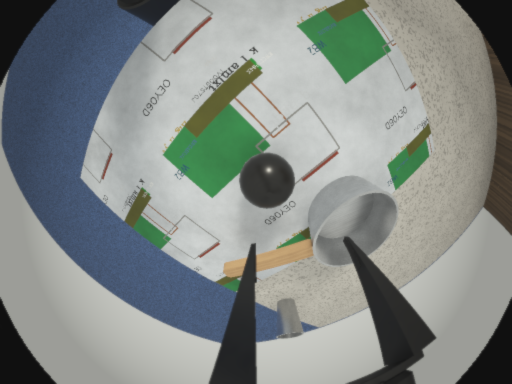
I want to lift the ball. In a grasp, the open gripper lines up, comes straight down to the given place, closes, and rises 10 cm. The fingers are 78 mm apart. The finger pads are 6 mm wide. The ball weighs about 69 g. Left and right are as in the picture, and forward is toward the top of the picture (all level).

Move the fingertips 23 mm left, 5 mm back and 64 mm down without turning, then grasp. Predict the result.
A finger catches its edge, and pushes it aside.

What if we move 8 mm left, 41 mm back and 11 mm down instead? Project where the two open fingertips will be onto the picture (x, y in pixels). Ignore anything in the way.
[247, 263] and [321, 258]

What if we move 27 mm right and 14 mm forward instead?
[291, 232] and [372, 224]

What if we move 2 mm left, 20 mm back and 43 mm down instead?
[253, 228] and [322, 225]

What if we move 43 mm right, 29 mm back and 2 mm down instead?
[300, 262] and [366, 252]

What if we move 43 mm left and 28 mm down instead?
[210, 223] and [291, 221]

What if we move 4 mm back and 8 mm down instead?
[255, 241] and [339, 236]

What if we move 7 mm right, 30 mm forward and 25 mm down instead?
[264, 197] and [348, 195]

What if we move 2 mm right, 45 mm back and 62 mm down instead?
[256, 233] and [316, 230]
